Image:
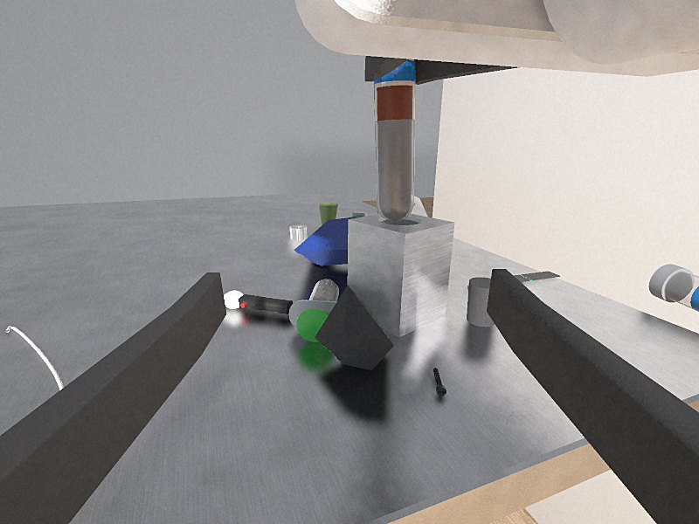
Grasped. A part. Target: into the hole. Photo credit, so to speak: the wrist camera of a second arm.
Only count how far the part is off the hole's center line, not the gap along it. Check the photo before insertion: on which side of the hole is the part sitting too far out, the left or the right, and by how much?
The left, 3.5 mm

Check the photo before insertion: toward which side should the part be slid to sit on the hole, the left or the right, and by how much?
The right, 3.5 mm

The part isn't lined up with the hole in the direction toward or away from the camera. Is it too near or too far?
Too near

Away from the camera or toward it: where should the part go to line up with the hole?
Away from it

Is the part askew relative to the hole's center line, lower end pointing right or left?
right

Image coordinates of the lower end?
(395, 220)

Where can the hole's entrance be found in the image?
(399, 220)

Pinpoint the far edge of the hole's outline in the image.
(400, 216)

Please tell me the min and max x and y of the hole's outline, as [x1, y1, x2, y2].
[381, 216, 419, 224]

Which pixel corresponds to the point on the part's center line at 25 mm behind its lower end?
(394, 186)

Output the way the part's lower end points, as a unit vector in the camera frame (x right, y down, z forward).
[0.04, 0.95, 0.30]

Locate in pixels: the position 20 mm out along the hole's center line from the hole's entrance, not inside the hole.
(401, 194)

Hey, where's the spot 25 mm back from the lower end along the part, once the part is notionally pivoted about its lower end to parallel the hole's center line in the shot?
(396, 186)

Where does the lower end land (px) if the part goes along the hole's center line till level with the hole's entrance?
(395, 224)

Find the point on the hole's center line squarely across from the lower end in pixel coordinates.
(400, 217)
